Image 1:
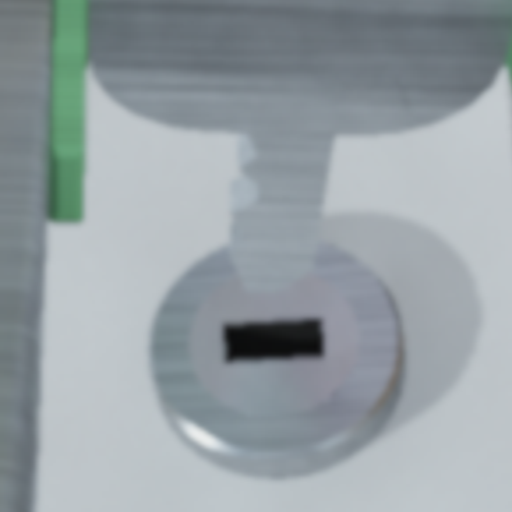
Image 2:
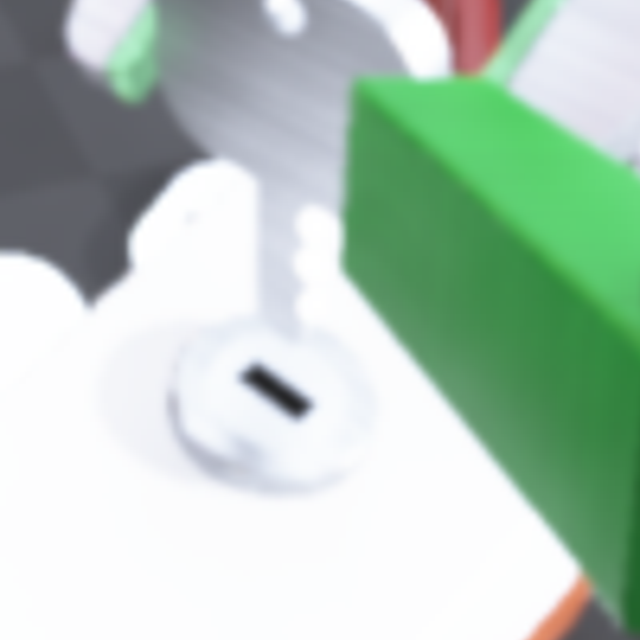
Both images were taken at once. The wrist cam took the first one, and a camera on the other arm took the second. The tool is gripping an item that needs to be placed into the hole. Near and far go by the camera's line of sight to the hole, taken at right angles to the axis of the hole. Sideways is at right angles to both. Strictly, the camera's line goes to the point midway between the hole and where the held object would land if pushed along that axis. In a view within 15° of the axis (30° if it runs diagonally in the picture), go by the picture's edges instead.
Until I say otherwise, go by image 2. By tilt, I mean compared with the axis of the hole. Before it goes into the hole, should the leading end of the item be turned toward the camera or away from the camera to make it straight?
away
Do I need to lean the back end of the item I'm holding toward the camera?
Yes.
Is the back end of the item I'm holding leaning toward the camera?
No.
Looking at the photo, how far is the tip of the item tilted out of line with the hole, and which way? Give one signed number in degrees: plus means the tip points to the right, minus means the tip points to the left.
10°
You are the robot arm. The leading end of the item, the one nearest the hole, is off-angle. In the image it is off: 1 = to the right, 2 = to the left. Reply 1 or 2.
1
